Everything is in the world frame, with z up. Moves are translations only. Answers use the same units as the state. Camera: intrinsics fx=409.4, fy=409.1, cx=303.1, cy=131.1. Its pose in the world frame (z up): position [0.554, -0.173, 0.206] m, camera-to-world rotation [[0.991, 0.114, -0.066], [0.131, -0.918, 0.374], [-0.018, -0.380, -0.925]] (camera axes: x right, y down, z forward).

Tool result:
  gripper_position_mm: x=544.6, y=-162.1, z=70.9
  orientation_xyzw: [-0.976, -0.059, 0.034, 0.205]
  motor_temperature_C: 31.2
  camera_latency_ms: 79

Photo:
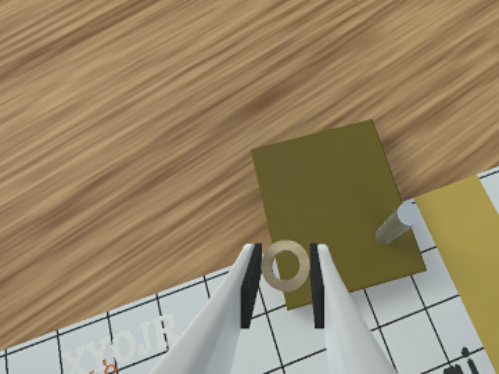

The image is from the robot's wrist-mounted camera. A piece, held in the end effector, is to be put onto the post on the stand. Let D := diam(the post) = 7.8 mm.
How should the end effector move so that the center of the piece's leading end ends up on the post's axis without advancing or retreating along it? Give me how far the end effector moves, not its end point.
x=39.0, y=22.4, z=0.0
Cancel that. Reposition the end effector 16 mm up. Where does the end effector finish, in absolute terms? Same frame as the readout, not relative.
x=544.6, y=-162.1, z=86.9
